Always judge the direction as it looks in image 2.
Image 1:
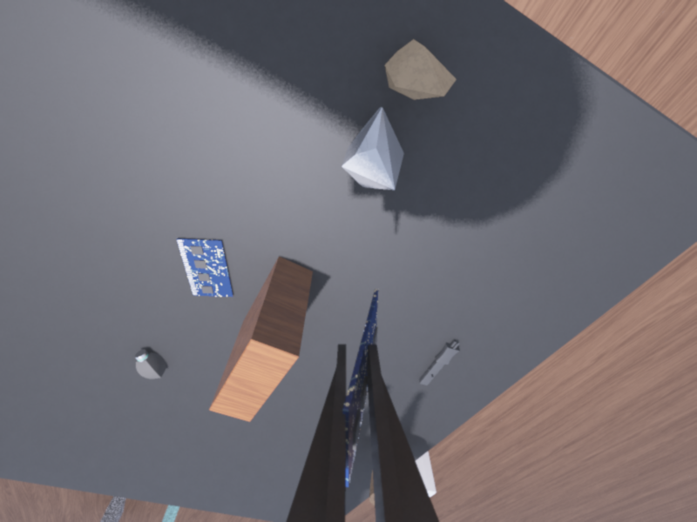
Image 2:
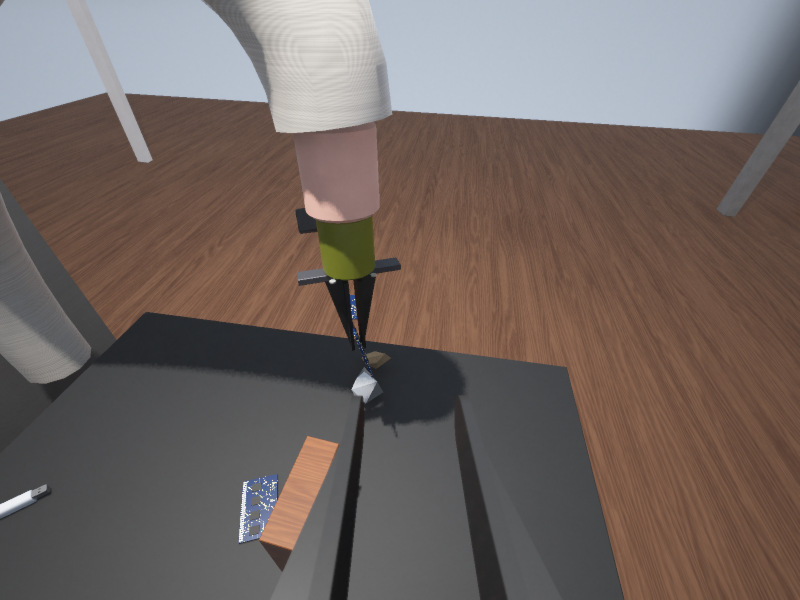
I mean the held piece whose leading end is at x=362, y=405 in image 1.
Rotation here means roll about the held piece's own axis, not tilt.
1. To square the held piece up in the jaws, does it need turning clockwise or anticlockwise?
clockwise
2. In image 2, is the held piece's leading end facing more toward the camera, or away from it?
toward
